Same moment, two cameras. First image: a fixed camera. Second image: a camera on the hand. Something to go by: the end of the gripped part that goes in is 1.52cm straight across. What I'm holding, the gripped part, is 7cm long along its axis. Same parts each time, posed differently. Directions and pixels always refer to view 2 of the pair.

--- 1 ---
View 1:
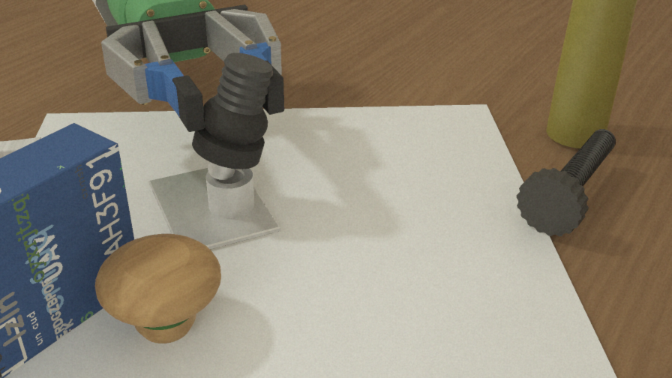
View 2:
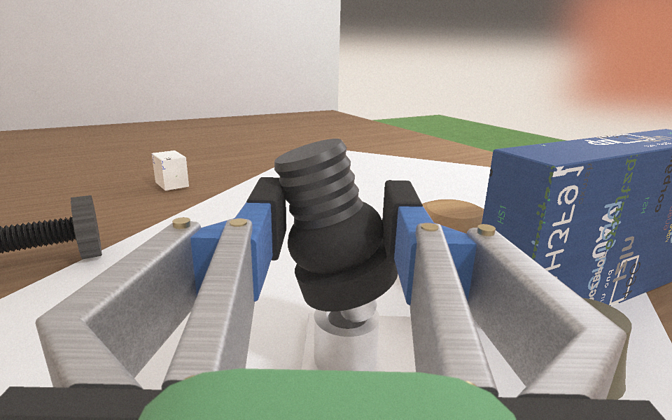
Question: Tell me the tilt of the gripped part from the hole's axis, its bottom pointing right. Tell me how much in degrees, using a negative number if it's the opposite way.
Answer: 17.9

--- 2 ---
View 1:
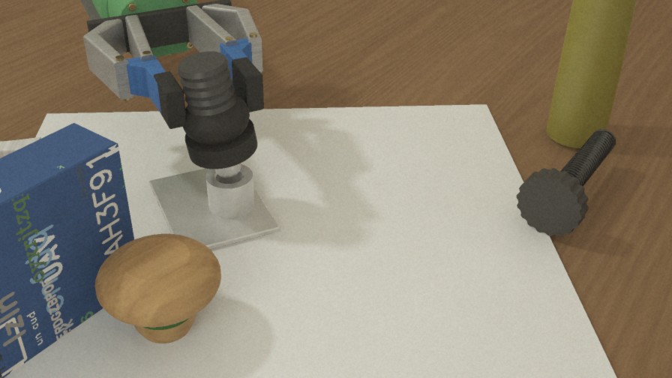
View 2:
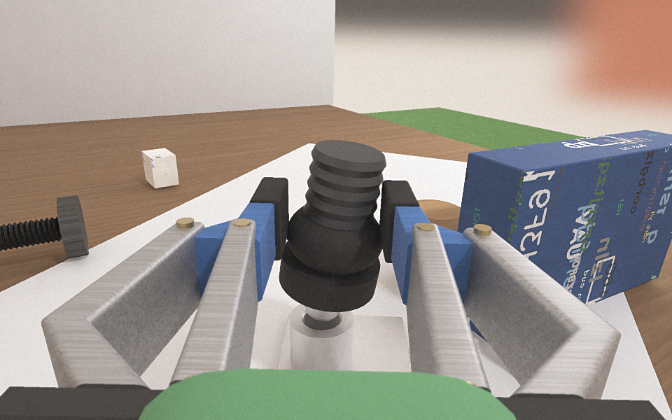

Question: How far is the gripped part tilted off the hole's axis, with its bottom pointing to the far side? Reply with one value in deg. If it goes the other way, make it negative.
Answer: 2.3

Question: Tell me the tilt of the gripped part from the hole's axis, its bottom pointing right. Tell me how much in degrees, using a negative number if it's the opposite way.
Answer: -7.6

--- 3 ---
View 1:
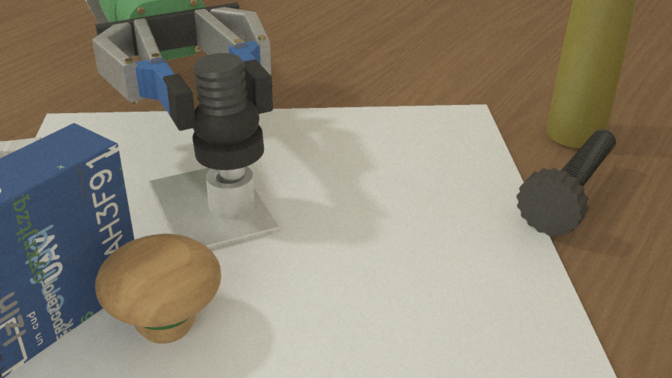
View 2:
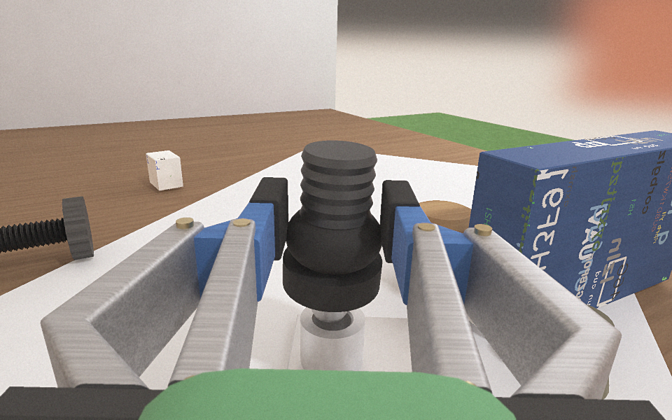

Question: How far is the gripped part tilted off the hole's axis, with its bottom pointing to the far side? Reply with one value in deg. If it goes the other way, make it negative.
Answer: 2.2

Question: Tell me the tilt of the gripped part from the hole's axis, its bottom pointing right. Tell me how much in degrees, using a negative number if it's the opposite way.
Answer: -2.1
